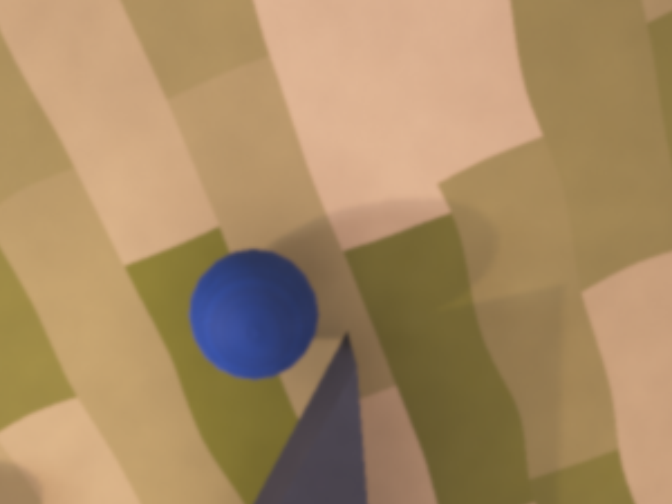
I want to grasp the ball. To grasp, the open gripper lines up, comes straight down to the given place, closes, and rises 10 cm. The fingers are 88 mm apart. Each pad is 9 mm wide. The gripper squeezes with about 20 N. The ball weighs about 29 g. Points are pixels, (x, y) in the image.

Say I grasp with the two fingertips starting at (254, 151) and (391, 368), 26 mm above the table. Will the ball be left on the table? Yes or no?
Yes
